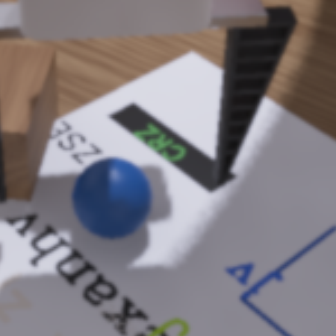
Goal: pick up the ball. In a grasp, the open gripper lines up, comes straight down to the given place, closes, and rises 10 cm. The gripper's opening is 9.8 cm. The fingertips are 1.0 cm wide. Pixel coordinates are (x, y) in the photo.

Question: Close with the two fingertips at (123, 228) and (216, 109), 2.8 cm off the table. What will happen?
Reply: A finger catches its edge, and pushes it aside.
